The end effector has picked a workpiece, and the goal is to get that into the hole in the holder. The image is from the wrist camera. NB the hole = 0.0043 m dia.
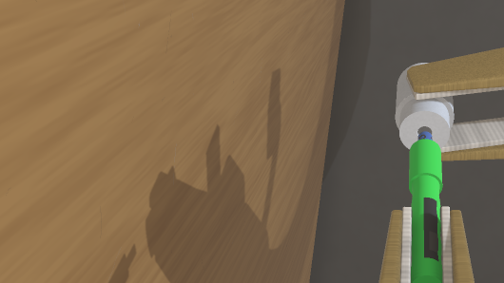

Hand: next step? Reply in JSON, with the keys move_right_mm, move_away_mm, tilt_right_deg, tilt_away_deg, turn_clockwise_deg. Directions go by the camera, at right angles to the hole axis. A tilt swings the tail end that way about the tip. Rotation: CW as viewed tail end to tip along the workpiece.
{"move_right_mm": -0.1, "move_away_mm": 5.7, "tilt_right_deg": 0, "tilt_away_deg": 0, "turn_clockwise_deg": 0}
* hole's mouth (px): (424, 132)
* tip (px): (425, 137)
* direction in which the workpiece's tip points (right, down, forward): [0.00, -0.59, 0.81]
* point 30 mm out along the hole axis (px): (424, 193)
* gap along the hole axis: 11.4 mm
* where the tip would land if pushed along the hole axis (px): (425, 116)
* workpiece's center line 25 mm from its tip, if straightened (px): (425, 190)
